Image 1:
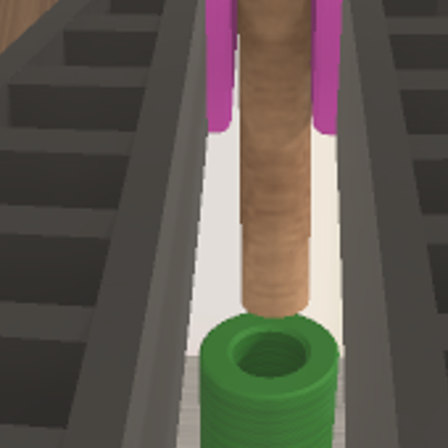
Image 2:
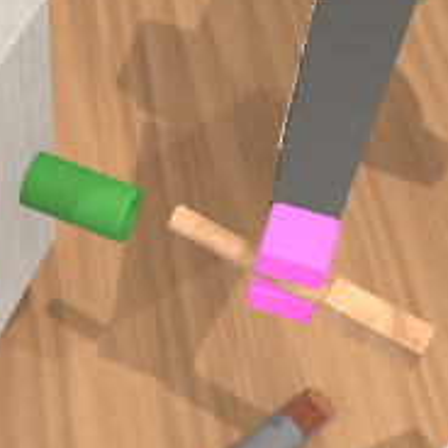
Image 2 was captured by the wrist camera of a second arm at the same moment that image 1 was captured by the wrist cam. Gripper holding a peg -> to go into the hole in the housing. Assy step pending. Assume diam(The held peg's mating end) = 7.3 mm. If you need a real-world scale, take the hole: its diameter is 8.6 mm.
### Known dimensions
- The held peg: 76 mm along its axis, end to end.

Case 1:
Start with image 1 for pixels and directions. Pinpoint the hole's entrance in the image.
(269, 350)
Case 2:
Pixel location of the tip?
(274, 300)
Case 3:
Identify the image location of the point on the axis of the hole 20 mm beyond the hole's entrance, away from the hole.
(272, 208)
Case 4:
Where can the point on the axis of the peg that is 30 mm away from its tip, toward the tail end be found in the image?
(274, 35)
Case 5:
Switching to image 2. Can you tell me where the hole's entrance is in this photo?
(131, 216)
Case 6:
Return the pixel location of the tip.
(174, 216)
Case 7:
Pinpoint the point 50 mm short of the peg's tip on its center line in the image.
(335, 302)
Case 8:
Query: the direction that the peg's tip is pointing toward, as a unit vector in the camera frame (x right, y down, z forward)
[-0.85, -0.45, 0.26]
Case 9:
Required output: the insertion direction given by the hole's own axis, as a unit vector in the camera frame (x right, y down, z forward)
[-0.92, -0.34, 0.19]
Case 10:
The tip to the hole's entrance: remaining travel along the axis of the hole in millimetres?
11 mm
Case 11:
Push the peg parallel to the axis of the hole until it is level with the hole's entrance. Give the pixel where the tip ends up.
(138, 202)
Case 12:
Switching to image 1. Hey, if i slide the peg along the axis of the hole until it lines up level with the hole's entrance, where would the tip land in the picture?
(272, 377)
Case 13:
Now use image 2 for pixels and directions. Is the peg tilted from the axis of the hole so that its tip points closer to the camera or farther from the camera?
Farther
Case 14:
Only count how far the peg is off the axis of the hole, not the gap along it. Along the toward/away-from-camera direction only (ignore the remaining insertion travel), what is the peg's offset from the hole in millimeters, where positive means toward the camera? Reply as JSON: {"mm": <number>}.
{"mm": -2}
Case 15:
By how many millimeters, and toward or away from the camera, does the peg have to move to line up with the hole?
2 mm toward the camera.
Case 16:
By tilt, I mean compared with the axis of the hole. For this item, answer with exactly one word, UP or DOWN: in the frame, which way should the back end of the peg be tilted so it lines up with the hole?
UP
